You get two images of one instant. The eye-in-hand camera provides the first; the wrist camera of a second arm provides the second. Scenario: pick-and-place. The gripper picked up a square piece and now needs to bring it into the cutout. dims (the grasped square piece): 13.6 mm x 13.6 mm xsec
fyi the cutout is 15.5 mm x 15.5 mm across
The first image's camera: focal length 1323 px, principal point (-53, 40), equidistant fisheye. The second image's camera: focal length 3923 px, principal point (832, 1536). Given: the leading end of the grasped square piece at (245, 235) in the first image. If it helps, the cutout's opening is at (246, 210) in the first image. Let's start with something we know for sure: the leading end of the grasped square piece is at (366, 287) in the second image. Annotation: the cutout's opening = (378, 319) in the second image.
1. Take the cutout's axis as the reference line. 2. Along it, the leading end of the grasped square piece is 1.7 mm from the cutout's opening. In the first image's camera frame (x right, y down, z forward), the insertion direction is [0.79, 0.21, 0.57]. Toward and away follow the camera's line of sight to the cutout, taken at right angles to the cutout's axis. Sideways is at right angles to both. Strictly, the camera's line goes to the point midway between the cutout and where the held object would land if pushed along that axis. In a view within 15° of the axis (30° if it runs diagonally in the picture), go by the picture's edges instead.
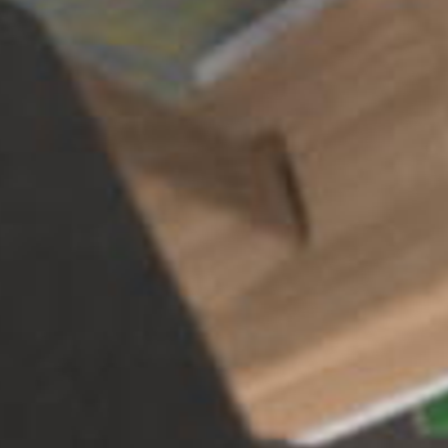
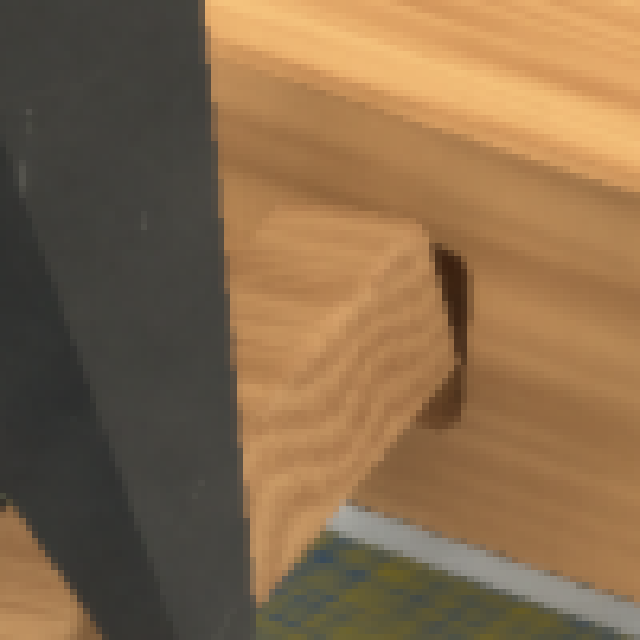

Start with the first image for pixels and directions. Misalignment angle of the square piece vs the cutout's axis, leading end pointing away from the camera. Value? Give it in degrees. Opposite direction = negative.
-5
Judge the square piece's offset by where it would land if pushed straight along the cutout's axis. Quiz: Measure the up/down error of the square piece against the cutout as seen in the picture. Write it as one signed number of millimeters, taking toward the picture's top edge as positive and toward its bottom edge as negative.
-3 mm
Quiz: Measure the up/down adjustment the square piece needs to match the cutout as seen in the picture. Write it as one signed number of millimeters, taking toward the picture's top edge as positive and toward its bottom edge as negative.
+3 mm
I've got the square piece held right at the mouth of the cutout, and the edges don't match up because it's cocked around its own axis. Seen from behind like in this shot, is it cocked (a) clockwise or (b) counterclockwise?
b
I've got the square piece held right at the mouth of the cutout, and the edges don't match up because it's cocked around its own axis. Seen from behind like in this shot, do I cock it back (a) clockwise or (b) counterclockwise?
a
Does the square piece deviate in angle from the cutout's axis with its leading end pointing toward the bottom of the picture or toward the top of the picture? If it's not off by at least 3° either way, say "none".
Down
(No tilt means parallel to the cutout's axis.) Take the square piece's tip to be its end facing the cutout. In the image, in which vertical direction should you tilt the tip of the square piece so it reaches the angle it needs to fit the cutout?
Up
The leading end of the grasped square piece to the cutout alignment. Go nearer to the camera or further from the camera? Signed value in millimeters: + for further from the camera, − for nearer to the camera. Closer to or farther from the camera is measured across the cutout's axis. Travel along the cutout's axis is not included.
2
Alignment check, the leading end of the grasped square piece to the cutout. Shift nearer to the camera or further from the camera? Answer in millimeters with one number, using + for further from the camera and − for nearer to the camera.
2
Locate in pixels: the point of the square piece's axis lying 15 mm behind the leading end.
(148, 192)
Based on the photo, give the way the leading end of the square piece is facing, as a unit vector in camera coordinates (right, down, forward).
[0.80, 0.38, 0.47]
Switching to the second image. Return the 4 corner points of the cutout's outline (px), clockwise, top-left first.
(294, 197), (473, 256), (459, 439), (286, 380)
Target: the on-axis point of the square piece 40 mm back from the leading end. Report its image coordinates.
(99, 598)
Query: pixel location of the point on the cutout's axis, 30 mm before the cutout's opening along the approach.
(187, 481)
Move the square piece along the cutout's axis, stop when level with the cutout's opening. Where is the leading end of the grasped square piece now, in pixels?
(377, 278)
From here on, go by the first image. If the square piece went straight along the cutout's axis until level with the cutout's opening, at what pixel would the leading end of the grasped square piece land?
(255, 237)
